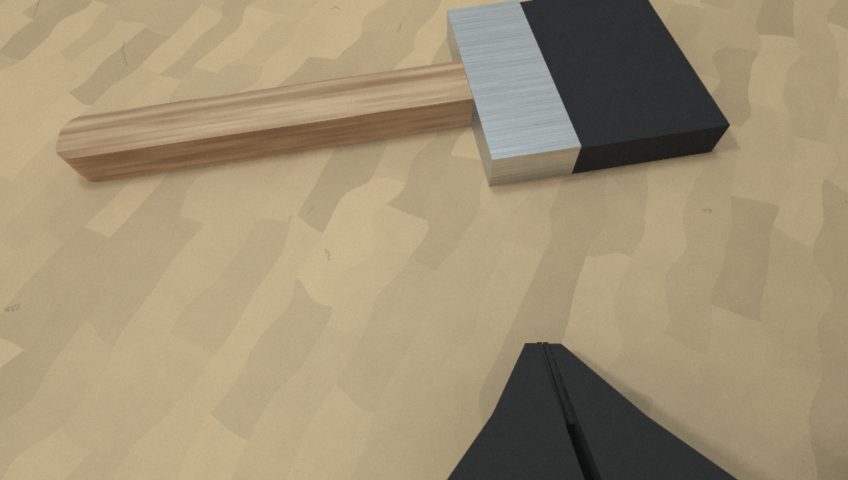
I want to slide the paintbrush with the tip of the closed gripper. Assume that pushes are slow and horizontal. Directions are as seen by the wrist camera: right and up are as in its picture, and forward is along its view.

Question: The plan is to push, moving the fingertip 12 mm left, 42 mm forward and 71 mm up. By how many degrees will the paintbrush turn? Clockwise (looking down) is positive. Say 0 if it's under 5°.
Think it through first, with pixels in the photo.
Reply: The push goes from (541, 352) to (474, 108).
In the photo, it goes mostly up.
The center of mass is at (468, 92).
The push's line passes through the center of mass.
Pushing up, through the center of mass, slides it with almost no turn.
Answer: 0

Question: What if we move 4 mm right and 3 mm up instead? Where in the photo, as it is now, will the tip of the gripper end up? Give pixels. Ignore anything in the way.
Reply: (557, 338)
